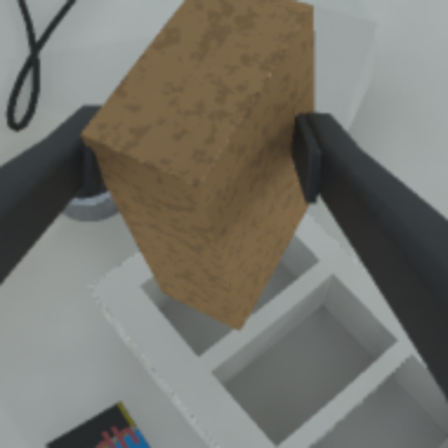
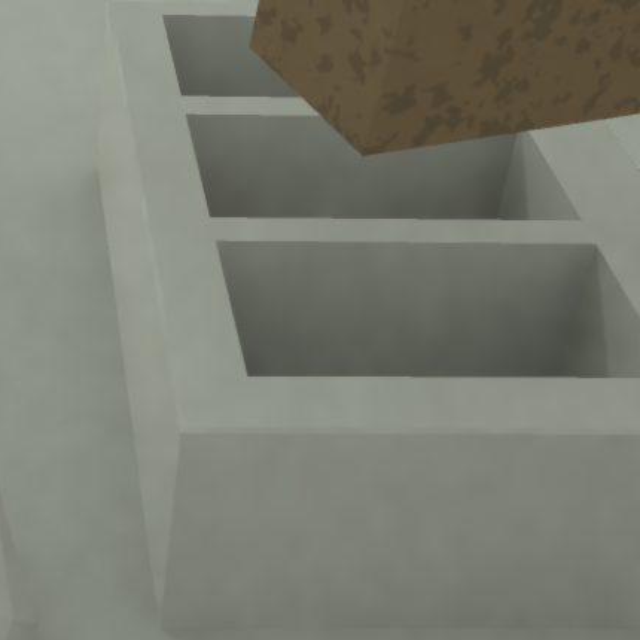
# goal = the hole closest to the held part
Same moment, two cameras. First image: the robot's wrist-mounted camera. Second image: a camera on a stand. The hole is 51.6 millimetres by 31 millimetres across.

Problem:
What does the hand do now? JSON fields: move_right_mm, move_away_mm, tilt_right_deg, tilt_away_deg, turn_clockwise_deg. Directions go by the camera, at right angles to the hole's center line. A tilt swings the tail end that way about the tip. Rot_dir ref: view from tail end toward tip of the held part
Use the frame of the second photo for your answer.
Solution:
{"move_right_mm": 1.7, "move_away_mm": -3.9, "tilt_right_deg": -5, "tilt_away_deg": 2, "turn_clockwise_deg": 22}
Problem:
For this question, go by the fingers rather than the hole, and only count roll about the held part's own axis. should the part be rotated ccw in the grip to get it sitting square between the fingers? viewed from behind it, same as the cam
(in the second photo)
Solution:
yes
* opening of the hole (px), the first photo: (230, 273)
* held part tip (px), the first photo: (239, 245)
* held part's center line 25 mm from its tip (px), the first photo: (231, 203)
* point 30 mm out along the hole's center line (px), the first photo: (229, 234)
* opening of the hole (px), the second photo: (433, 305)
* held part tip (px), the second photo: (467, 78)
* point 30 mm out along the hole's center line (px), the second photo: (481, 85)
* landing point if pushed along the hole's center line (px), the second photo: (423, 287)
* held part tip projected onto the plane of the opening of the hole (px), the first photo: (239, 282)
